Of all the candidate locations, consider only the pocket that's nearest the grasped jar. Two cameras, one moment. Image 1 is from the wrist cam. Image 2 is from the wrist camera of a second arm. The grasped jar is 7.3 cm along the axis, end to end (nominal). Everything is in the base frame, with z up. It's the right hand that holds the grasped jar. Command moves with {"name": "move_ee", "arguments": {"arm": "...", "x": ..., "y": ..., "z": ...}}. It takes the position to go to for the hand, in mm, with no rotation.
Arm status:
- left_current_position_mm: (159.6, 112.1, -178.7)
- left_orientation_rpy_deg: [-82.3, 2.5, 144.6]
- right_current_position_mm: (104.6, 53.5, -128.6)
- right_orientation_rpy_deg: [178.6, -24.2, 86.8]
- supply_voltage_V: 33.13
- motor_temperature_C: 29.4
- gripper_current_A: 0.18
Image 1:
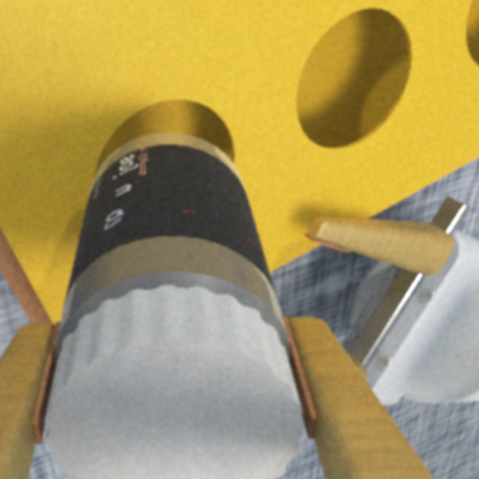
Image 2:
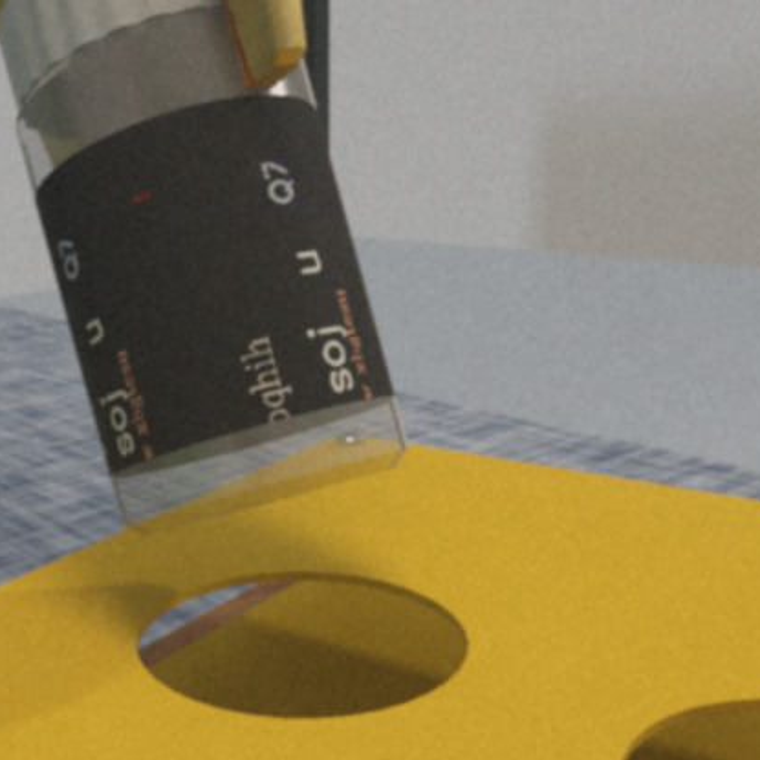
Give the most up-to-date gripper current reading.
0.18 A
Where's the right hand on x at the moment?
104.6 mm
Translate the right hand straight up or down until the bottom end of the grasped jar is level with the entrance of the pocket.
{"name": "move_ee", "arguments": {"arm": "right", "x": 104.6, "y": 53.5, "z": -145.8}}
